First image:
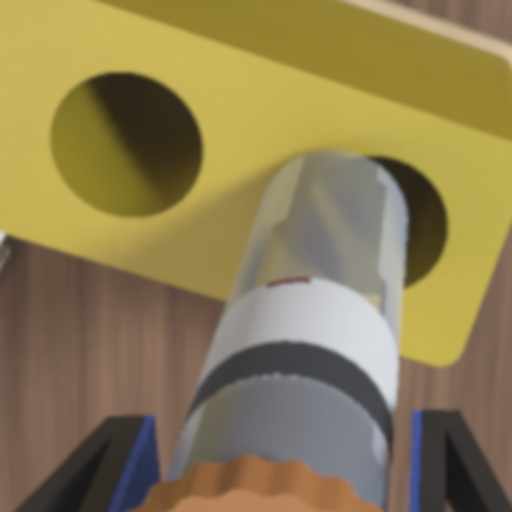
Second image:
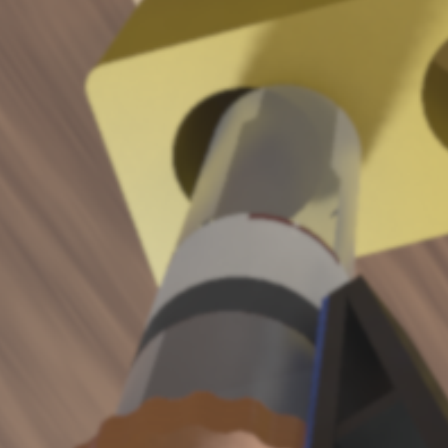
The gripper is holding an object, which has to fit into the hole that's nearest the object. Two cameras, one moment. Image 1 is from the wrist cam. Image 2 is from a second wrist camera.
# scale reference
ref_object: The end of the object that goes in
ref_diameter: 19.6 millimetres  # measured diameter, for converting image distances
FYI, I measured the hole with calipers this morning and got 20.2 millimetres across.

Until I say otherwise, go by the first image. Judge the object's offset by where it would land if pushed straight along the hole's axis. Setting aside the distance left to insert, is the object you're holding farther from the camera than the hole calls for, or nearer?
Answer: Nearer

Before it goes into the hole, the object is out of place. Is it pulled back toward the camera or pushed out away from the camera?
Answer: Pulled back

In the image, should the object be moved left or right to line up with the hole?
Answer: Right

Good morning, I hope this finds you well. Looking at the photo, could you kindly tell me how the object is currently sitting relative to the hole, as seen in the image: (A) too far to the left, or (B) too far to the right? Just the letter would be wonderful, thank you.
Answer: A

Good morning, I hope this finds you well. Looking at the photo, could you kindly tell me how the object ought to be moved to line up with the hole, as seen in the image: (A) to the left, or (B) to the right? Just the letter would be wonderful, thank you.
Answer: B
